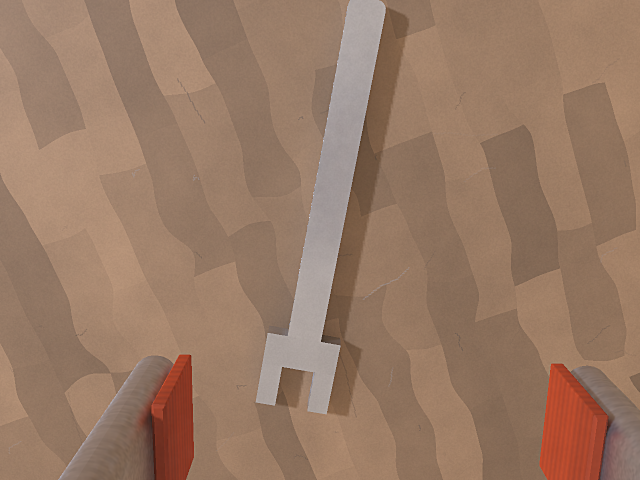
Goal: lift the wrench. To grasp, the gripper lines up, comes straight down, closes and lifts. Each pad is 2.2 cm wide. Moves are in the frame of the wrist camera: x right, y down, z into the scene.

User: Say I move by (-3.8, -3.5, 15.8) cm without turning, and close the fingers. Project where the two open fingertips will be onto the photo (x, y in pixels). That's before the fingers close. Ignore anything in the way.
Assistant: (179, 233) and (332, 236)

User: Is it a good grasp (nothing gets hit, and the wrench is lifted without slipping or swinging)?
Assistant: No.

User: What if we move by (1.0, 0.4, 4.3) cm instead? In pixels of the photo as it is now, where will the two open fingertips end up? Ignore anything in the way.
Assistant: (264, 379) and (523, 385)

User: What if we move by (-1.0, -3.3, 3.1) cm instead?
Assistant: (178, 236) and (458, 243)
